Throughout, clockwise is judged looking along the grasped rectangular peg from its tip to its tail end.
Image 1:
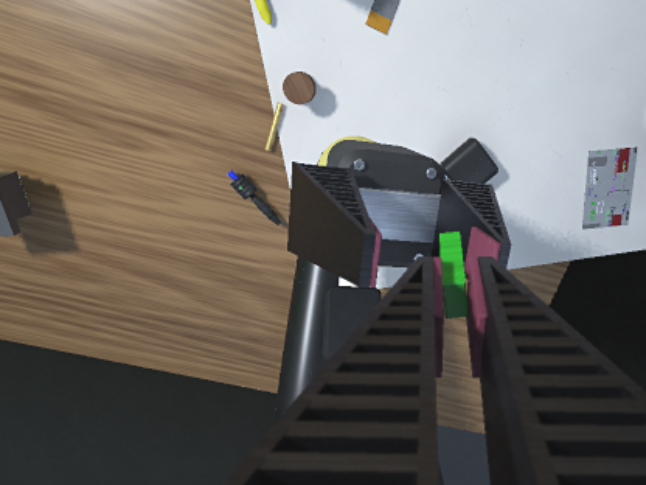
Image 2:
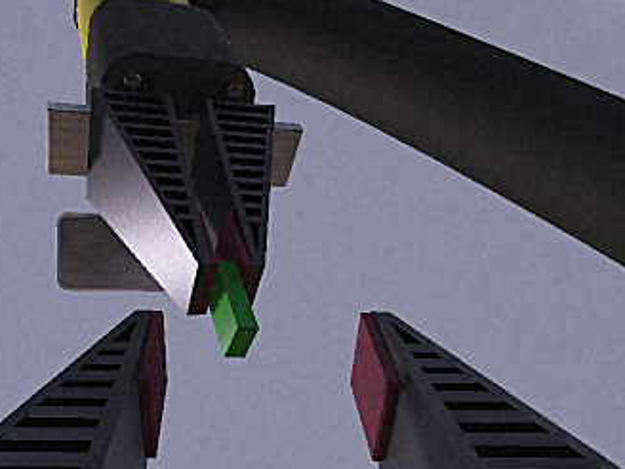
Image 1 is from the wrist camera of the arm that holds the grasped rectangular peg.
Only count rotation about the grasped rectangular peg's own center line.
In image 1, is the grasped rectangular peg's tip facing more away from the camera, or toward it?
away
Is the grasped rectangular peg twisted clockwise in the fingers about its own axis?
yes
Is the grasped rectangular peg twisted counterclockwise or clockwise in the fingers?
clockwise
